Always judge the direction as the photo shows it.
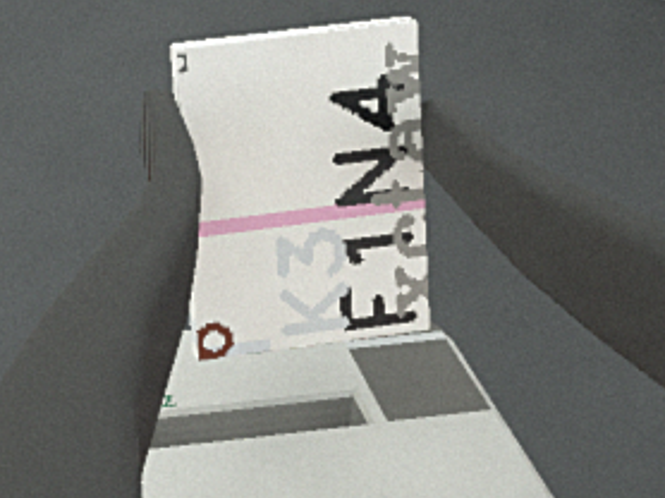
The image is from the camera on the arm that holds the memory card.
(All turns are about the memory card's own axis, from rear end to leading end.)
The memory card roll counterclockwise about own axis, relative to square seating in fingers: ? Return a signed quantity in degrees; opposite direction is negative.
+9

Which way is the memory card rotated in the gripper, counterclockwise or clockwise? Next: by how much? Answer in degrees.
Counterclockwise, 9°
